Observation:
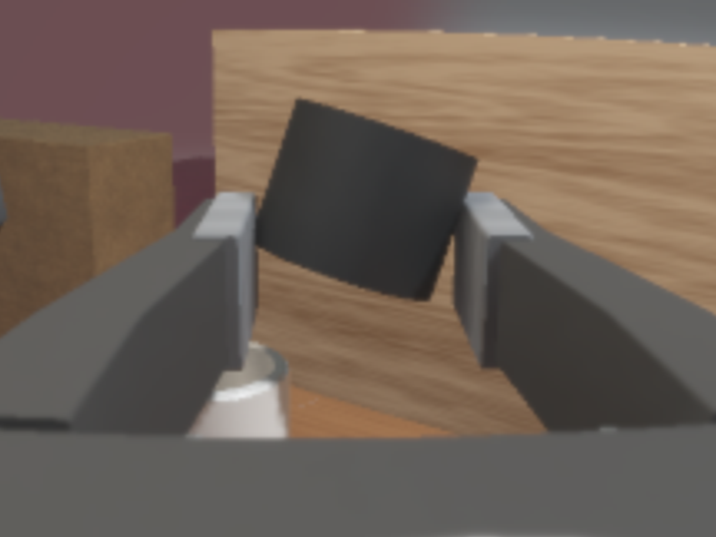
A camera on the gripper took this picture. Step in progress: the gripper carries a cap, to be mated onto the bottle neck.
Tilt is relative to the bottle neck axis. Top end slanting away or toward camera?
away

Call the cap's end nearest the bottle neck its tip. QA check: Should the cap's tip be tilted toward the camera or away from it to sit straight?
The tip should be tilted 7° away from the camera.

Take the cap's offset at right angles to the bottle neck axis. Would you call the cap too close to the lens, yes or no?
No

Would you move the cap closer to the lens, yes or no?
Yes

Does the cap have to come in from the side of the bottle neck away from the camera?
Yes

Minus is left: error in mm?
28 mm

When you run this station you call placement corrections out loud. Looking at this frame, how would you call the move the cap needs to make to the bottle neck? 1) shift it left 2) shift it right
1

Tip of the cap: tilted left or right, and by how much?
Left by 19°

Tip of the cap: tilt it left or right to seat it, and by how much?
Right by 19°

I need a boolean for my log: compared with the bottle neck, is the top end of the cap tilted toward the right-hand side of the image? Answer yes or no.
yes
